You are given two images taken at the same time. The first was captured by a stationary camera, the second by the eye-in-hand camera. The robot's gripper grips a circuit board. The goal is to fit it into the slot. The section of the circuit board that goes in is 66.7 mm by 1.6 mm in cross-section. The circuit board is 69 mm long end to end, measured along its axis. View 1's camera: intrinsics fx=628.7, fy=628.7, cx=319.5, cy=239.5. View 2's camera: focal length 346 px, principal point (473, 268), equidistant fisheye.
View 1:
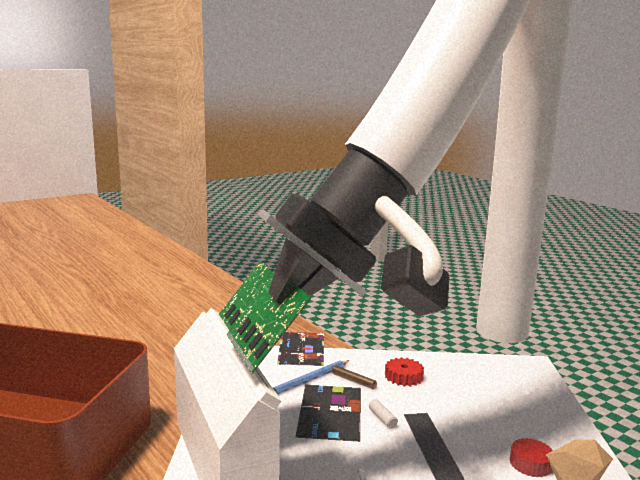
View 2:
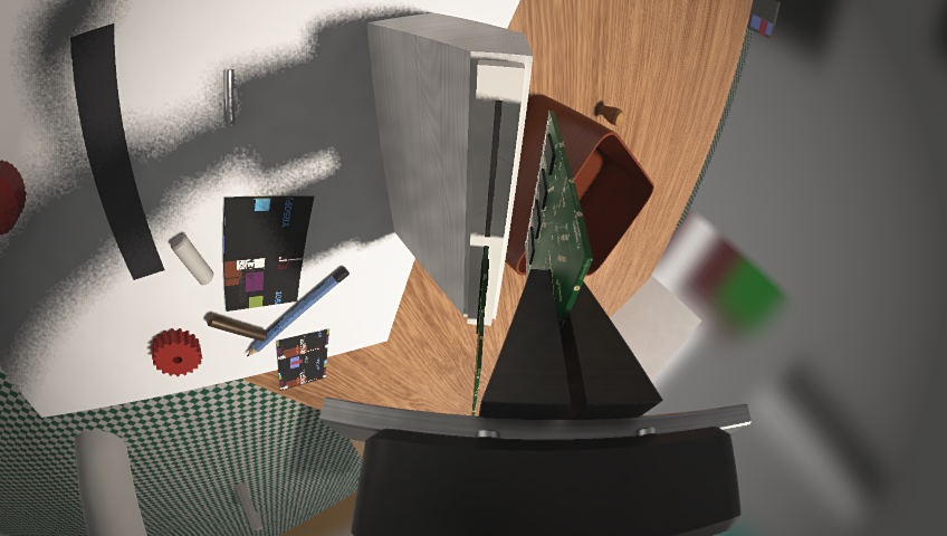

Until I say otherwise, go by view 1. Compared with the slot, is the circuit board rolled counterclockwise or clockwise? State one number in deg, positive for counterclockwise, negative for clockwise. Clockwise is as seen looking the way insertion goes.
0
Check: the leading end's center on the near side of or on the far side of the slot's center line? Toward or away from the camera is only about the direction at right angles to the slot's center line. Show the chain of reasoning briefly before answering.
View 1: leading end at (238, 353), slot at (254, 367)
View 2: leading end at (537, 186), slot at (492, 177)
Let g be the gap along the axis, d the offset away from view 1's camera, and s the offset to the right in view 1
s ≈ -16.1 mm
In view 1 it looks 0.7 mm out along the axis: 0.98 g + 0.19 d = 0.7
In view 2 it looks 2.3 mm out along the axis: 0.57 g + 0.69 d - 0.44 s = 2.3
Solving: g = 2.5 mm, d = -9.0 mm
=> near side
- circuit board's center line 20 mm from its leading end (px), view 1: (254, 332)
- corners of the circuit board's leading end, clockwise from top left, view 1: (226, 335), (227, 336), (252, 373), (250, 372)
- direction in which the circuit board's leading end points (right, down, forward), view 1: [-0.61, 0.79, -0.03]
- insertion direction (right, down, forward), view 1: [-0.61, 0.79, -0.03]
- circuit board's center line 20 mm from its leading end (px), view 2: (542, 219)
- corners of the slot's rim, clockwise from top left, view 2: (495, 101), (502, 101), (490, 236), (484, 236)
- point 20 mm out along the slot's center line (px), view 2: (491, 209)
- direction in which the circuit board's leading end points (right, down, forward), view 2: [0.07, -0.76, 0.64]
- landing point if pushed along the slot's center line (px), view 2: (537, 182)
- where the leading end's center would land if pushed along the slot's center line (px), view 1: (236, 355)
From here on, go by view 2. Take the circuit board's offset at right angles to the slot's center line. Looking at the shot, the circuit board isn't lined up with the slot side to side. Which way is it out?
Right
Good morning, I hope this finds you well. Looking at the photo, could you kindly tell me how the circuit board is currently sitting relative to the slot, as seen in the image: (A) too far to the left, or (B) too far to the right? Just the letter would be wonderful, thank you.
B
